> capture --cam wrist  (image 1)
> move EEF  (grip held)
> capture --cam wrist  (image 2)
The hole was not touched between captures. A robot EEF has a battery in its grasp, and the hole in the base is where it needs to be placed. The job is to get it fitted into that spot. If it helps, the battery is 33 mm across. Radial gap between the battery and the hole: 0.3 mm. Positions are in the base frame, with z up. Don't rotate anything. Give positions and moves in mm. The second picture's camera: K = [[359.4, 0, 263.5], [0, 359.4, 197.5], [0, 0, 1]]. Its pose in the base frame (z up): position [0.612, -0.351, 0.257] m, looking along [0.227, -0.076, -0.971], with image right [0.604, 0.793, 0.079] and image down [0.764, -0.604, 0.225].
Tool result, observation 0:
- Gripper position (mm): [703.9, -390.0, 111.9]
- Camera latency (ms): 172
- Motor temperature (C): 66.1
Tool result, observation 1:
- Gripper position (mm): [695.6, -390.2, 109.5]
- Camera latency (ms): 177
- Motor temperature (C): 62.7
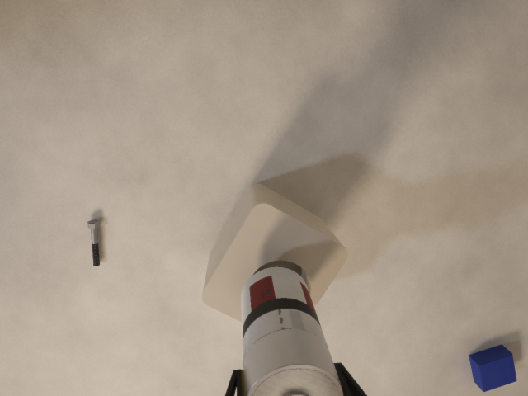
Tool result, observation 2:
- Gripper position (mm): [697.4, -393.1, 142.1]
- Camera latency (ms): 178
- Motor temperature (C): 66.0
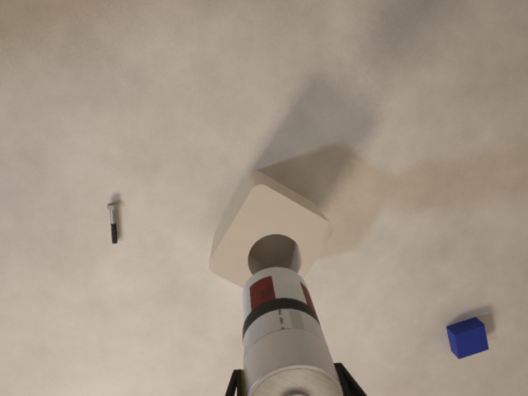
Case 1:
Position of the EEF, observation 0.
[703.9, -390.0, 111.9]

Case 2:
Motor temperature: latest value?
66.0 C
